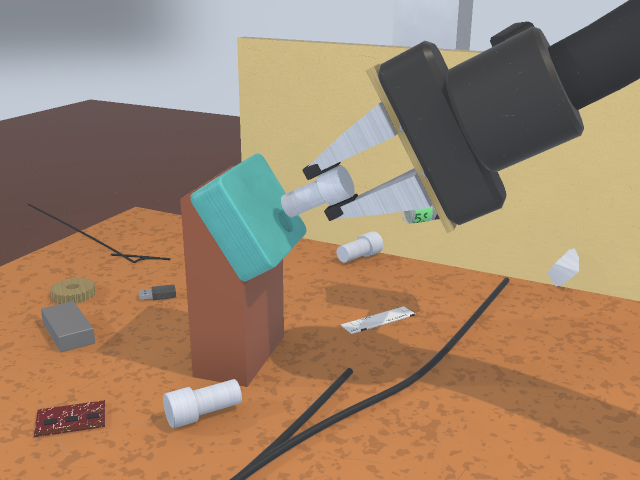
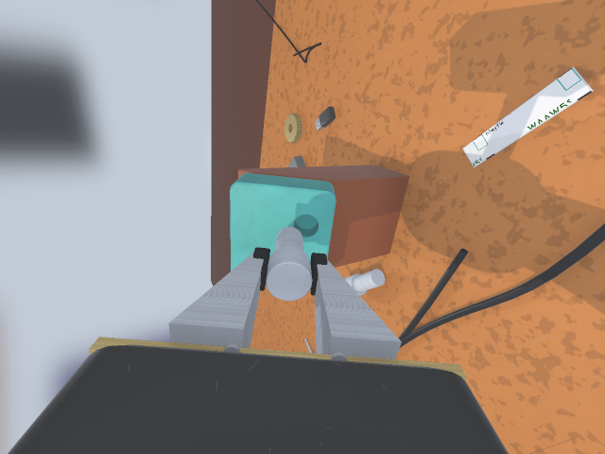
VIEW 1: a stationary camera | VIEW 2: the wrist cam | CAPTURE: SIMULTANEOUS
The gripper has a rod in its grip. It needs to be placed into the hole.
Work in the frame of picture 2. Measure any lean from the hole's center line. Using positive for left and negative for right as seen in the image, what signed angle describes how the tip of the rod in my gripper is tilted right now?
4°

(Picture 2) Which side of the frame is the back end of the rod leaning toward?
Right

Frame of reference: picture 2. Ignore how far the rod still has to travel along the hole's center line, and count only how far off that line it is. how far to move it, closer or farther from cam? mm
closer, 6.2 mm
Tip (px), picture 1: (287, 206)
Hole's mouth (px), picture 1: (285, 221)
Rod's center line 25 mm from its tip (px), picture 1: (316, 193)
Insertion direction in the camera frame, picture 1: [-0.81, 0.41, 0.43]
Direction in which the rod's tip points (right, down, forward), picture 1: [-0.84, 0.34, 0.42]
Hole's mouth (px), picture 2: (306, 225)
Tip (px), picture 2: (289, 238)
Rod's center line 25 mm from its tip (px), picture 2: (289, 257)
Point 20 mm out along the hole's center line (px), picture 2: (305, 238)
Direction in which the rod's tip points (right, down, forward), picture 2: [-0.04, -0.42, 0.91]
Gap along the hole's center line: 11.2 mm
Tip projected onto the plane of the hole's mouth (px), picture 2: (291, 231)
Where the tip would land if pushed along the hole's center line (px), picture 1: (275, 212)

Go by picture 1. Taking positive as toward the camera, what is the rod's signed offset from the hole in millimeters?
+7.1 mm

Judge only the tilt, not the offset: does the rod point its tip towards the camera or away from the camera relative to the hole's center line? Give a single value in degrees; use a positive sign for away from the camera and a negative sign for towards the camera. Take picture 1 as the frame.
0

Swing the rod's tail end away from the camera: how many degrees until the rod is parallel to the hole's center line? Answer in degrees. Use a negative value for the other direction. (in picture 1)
0

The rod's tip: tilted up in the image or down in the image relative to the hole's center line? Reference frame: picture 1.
Up

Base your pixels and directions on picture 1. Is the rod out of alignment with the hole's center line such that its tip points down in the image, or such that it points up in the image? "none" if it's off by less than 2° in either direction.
Up
